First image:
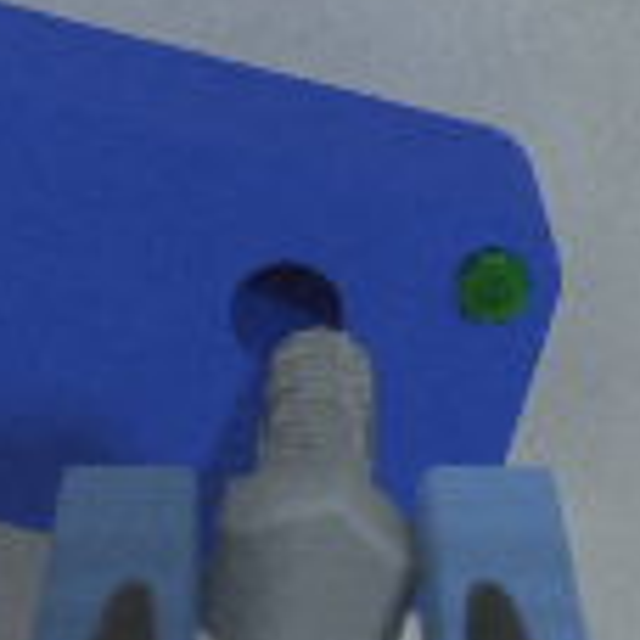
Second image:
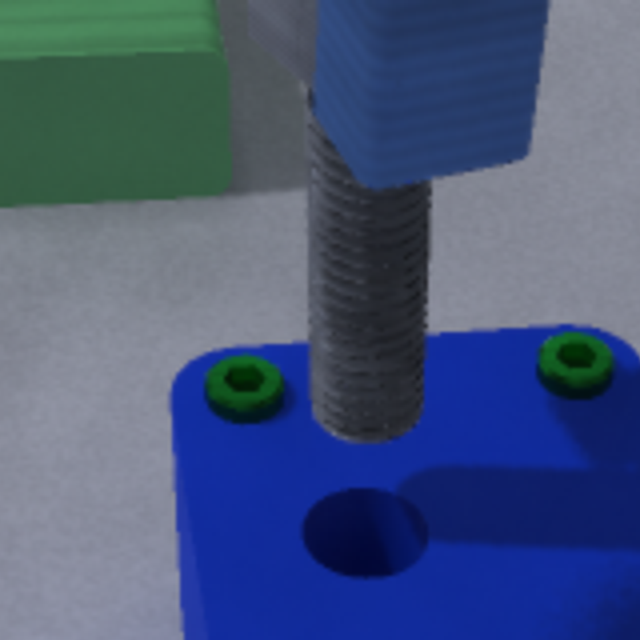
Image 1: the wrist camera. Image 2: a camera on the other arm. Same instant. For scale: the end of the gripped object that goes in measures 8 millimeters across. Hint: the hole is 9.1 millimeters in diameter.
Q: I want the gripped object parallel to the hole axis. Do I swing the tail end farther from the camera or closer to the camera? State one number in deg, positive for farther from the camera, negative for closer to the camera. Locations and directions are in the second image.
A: +2

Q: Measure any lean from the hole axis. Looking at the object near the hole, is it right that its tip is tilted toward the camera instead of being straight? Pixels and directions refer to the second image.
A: No

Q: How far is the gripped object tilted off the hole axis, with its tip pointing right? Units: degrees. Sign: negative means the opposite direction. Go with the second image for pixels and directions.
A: +1

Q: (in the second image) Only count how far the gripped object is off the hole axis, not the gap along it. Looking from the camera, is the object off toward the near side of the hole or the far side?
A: Far side

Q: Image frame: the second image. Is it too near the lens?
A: No
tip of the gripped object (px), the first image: (320, 375)
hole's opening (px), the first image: (286, 316)
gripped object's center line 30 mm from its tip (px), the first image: (309, 552)
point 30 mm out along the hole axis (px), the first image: (284, 486)
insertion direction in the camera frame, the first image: [0.00, -0.39, 0.92]
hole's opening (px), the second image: (365, 532)
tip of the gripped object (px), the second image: (367, 405)
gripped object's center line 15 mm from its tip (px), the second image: (368, 233)
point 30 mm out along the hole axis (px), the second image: (376, 181)
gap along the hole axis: 9.3 mm
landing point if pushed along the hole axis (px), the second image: (364, 504)
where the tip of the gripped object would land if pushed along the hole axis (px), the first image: (319, 327)

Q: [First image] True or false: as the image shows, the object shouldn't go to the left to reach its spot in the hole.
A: False

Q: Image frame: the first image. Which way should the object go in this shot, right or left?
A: It should go left.

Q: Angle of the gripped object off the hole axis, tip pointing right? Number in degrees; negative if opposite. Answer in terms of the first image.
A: +2

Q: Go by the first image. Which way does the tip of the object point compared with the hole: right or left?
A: Right
